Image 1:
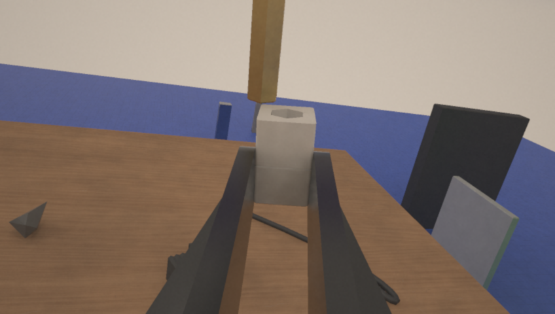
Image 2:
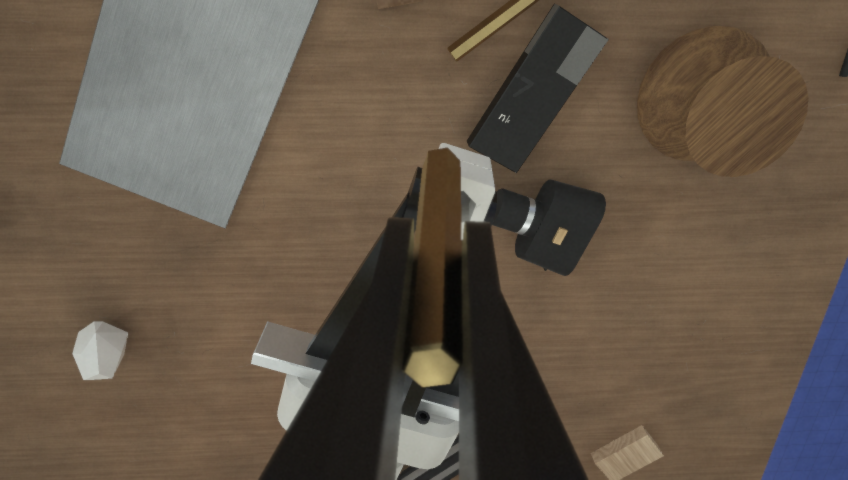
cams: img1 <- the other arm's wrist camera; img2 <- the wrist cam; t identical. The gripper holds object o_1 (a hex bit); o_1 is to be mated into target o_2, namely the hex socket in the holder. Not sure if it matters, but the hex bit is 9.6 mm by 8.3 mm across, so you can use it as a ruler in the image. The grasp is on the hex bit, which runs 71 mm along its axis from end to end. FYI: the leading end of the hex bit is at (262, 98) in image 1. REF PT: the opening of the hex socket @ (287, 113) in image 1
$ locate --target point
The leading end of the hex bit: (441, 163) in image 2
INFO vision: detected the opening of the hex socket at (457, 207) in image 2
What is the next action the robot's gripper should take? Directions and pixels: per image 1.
Tilt the hex bit's back end 6 degrees away from the viewer, pivoting on its tip. Shift the hex bit 7.3 mm to the right and 10.7 mm toward the viewer. Then slide it straight in.
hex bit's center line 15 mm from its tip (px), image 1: (265, 47)
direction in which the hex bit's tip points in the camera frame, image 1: [-0.09, 0.88, 0.46]
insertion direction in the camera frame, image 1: [-0.06, 0.93, 0.37]
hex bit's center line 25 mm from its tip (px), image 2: (439, 213)
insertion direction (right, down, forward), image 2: [0.05, -0.44, 0.90]
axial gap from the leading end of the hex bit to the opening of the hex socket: 1.1 mm
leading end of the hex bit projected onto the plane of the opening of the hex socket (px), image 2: (441, 161)
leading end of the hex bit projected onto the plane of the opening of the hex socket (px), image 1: (261, 102)
